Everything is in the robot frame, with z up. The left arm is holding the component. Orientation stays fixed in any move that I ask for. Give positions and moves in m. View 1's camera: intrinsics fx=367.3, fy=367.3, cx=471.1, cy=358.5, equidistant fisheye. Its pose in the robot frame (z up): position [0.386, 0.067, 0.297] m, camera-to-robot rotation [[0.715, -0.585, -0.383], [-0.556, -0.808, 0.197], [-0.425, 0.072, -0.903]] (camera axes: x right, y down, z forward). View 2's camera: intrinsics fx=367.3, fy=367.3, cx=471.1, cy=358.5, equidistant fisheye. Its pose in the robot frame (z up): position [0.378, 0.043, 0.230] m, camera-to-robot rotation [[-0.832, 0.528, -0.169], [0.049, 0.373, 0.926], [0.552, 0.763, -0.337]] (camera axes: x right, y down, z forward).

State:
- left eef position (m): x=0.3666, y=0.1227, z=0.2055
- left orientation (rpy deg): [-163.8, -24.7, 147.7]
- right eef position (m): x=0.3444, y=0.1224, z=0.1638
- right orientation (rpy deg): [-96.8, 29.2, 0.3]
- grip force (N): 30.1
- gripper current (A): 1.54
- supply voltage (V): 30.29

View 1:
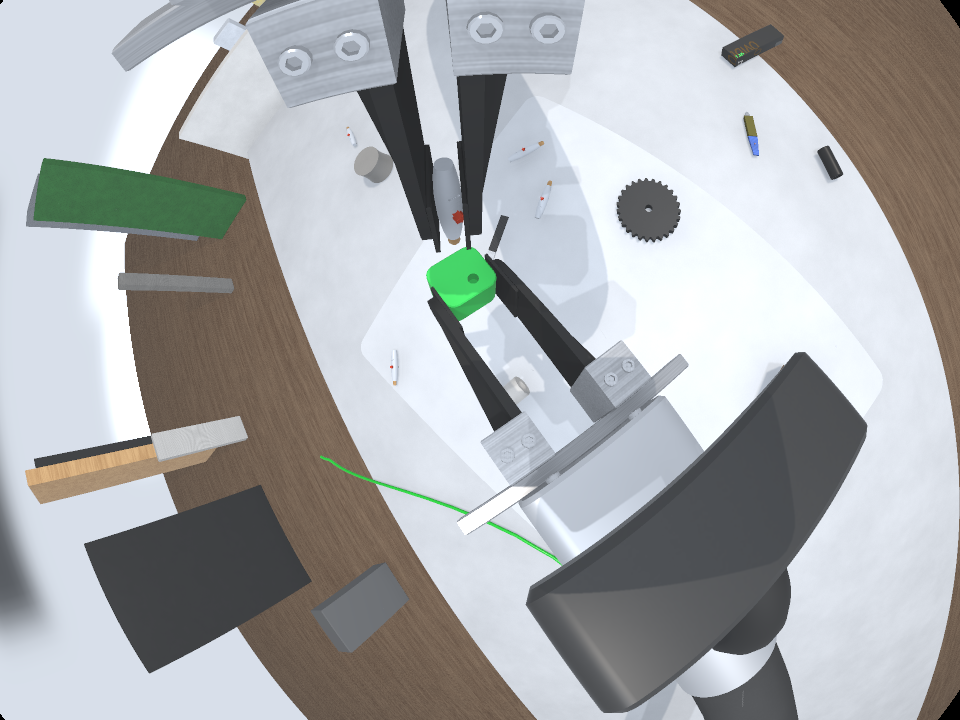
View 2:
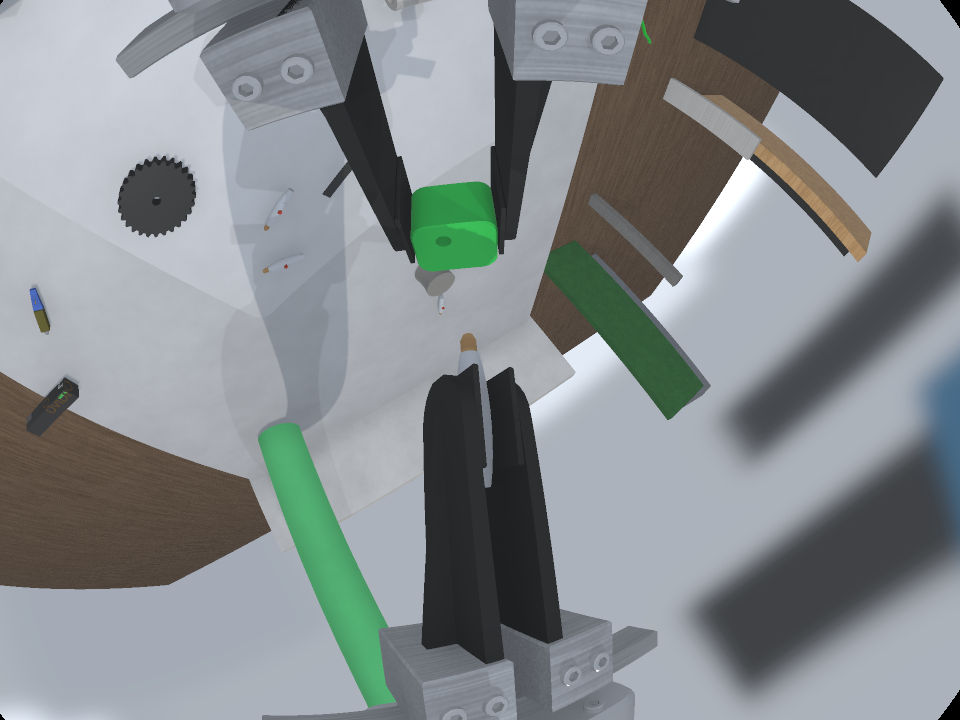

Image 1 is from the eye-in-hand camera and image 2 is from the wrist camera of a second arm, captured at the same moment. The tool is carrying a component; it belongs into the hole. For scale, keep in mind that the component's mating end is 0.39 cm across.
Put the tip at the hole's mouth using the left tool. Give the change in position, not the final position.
x=-0.0094, y=-0.0030, z=-0.0260

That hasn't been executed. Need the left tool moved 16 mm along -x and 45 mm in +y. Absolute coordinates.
x=0.3506, y=0.1677, z=0.2055
